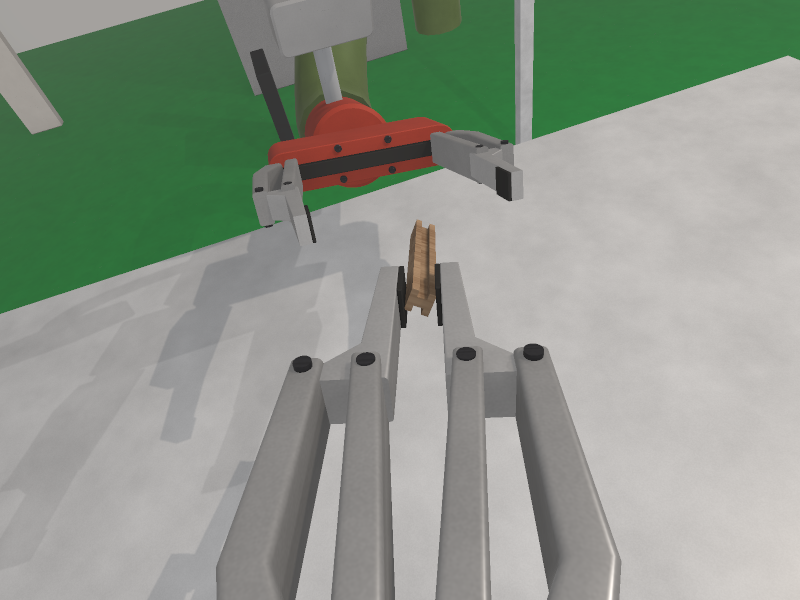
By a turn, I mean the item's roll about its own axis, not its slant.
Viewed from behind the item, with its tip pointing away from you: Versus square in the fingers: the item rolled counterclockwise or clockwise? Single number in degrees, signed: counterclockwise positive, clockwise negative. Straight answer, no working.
-24.2
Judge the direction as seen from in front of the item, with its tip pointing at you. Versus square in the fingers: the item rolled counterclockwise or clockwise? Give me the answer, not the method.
counterclockwise
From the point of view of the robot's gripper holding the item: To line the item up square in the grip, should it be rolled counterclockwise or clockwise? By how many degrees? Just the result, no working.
24.2 degrees counterclockwise
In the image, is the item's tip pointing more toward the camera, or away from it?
away
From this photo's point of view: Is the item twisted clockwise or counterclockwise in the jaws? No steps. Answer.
clockwise
